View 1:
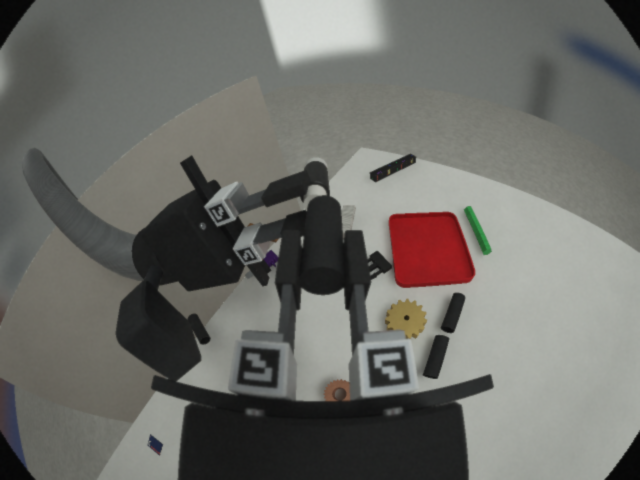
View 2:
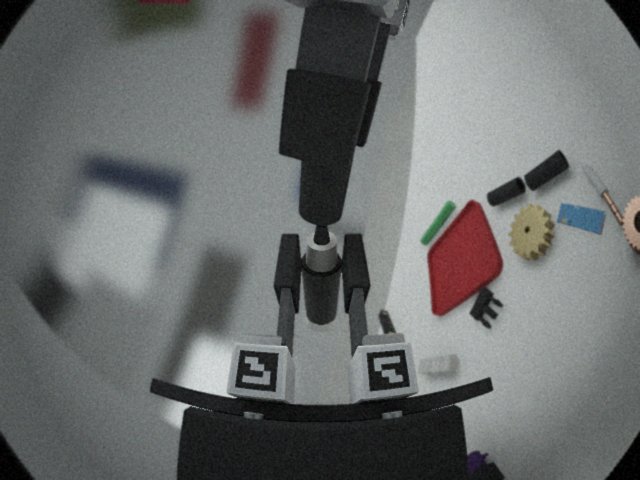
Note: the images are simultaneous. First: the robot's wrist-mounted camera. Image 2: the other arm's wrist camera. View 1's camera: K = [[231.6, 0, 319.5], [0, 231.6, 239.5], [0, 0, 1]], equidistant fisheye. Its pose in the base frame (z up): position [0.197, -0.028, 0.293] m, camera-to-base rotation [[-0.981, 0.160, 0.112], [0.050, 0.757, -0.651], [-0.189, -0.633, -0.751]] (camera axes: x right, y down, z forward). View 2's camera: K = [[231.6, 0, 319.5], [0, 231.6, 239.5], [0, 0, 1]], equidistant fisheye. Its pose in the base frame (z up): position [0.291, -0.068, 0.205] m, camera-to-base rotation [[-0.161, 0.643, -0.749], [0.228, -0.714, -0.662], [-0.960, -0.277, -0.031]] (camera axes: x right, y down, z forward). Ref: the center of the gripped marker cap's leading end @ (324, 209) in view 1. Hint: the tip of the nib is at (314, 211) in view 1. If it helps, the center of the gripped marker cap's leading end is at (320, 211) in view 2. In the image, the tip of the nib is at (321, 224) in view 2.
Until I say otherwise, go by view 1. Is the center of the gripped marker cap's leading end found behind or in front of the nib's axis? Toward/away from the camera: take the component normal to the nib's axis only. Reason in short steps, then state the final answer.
View 1: leading end at (324, 209), nib at (314, 211)
View 2: leading end at (320, 211), nib at (321, 224)
Let g be the gap along the axis, d the offset away from view 1's camera, and s the offset to the right in view 1
s ≈ 5.6 mm
In view 1 it looks -1.4 mm out along the axis: 0.49 g + 0.87 d - 0.04 s = -1.4
In view 2 it looks 5.6 mm out along the axis: 0.8 g - 0.2 d + 0.56 s = 5.6
Solving: g = 2.4 mm, d = -2.7 mm
Answer: In front

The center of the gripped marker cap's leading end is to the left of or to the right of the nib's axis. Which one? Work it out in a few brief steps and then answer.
Leading end at (324, 209), nib at (314, 211)
Gap along the axis ≈ 2.3 mm
Pushed straight on, it lands at (324, 207)
Its miss has a component of 9.6 px to the right
Scale that way ≈ 1.71 px/mm
Offset = 9.6 / 1.71 = 5.6 mm
Answer: Right

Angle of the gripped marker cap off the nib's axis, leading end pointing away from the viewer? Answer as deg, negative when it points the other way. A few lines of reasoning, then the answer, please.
Leading end at (324, 209)
50 mm back along its center line: (322, 279)
If it were straight, that would be at (326, 270)
The difference has a component of 10.1 px away from the viewer
At about 1.74 px/mm, that's 10.1 / 1.74 = 5.8 mm
Its rear end leans asin(5.8 / 50) = 7° that way, so its leading end points toward the viewer
Answer: -7

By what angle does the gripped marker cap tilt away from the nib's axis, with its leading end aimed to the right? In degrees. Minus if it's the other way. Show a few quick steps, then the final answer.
Leading end at (324, 209)
50 mm back along its center line: (322, 279)
If it were straight, that would be at (326, 270)
The difference has a component of 4.2 px to the left
At about 2.46 px/mm, that's 4.2 / 2.46 = 1.7 mm
Its rear end leans asin(1.7 / 50) = 2° that way, so its leading end points to the right
Answer: +2
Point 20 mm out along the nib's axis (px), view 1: (313, 230)
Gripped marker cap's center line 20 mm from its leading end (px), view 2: (325, 172)
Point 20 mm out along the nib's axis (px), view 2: (322, 182)
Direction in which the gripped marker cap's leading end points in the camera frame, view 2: [-0.10, 0.71, 0.70]
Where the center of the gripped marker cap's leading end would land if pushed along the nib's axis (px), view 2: (320, 216)

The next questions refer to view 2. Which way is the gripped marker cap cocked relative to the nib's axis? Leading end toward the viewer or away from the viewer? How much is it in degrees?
Away, 4°
